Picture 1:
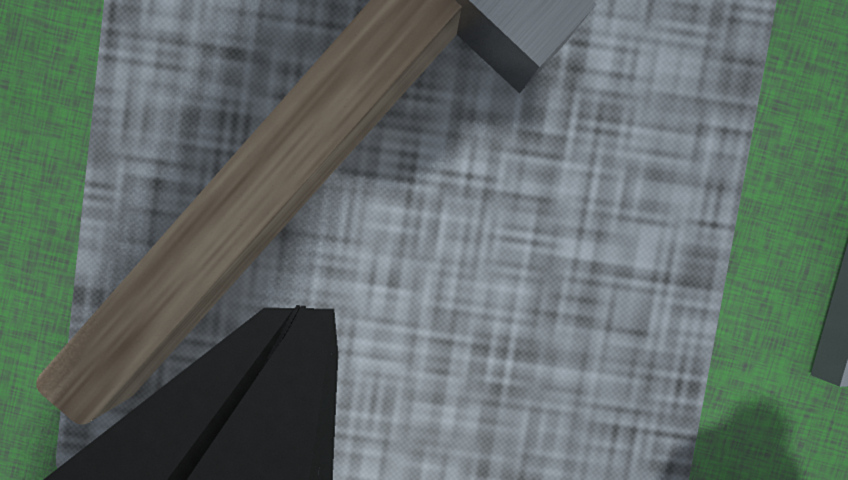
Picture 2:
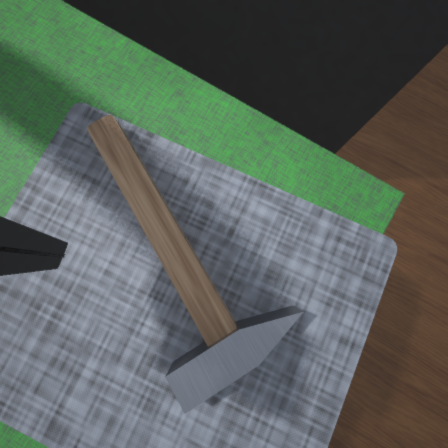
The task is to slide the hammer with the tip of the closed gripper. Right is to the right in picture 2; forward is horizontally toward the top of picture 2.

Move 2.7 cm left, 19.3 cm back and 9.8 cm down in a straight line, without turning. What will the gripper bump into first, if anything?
The table
